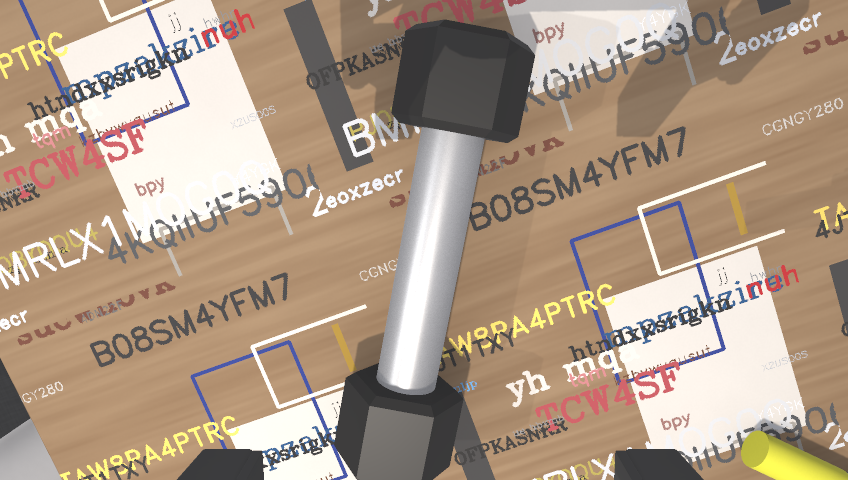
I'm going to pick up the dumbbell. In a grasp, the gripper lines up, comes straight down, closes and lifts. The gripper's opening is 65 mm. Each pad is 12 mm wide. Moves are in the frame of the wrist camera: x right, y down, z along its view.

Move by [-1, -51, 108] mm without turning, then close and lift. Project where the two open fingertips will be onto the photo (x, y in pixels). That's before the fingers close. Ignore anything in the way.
[340, 223] and [516, 221]

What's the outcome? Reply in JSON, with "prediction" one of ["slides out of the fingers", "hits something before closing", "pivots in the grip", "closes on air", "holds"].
{"prediction": "slides out of the fingers"}

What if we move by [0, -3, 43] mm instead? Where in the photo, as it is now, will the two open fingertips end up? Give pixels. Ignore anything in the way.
[309, 401] and [559, 401]

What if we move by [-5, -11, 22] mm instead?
[269, 390] and [560, 389]
